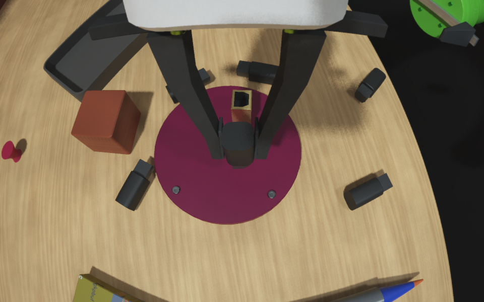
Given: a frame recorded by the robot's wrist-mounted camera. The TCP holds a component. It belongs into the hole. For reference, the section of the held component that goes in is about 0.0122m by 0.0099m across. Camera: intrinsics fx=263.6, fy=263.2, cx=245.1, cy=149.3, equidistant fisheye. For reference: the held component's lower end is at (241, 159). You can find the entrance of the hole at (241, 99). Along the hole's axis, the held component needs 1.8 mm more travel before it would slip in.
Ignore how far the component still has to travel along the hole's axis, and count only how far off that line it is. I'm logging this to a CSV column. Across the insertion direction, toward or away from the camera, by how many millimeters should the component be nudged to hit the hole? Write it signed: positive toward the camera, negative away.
-44.6

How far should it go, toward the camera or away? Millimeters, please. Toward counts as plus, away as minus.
-44.6 mm

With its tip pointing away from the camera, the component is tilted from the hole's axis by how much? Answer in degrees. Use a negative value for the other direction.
+1
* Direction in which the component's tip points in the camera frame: [0.03, 0.34, 0.94]
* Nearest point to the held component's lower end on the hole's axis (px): (241, 97)
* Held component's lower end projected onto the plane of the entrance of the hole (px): (241, 160)
